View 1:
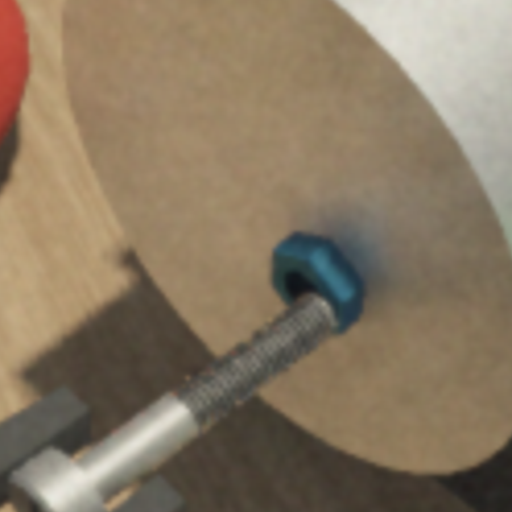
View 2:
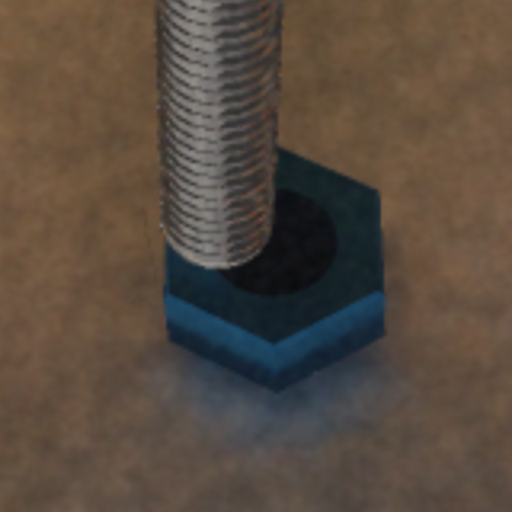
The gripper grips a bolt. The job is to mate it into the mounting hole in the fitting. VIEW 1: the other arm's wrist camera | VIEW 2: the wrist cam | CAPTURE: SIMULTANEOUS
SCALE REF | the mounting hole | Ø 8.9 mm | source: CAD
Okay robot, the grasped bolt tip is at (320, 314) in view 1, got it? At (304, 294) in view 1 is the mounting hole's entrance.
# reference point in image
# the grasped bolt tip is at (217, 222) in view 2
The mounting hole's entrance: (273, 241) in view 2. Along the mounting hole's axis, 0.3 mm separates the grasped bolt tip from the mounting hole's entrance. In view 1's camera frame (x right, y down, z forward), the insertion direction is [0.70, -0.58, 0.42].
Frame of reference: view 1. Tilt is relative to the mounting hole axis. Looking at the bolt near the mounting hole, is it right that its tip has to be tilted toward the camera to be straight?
No
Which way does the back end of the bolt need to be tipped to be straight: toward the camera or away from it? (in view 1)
The back end needs to be tipped toward the camera.
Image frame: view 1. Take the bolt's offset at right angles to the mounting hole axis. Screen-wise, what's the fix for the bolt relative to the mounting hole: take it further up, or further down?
Take it further up on the screen.
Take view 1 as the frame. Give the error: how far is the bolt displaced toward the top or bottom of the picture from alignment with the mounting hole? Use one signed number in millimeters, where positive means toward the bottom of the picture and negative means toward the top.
+4.1 mm
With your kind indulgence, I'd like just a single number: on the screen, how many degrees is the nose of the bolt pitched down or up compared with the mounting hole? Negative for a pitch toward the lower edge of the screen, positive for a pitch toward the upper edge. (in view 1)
-3°
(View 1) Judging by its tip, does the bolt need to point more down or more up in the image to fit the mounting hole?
up
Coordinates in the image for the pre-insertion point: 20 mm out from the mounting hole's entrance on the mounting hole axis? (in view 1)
(213, 367)
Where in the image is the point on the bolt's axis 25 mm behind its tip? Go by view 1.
(200, 402)
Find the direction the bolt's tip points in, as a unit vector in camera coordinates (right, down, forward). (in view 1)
[0.74, -0.55, 0.40]
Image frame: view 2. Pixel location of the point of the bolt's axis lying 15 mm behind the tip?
(218, 89)
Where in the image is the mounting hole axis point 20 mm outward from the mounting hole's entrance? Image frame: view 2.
(263, 61)
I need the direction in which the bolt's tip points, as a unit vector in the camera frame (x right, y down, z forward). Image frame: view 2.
[0.01, 0.66, 0.75]
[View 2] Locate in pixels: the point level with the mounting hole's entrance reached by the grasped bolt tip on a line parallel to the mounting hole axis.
(217, 225)
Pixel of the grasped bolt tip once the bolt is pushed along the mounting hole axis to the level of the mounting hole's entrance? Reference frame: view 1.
(321, 313)
